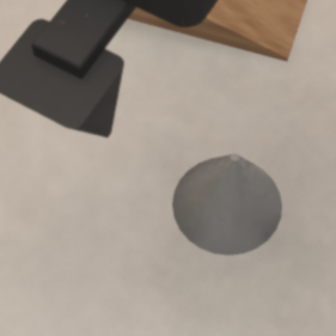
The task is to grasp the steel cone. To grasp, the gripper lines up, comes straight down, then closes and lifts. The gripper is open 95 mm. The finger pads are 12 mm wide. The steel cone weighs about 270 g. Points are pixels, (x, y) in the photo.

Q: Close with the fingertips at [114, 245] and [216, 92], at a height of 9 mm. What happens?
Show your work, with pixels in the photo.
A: Way in: clear.
Between the pads: nothing. They close 5 mm to the side of it.
Answer: The fingers miss it, and close on air.
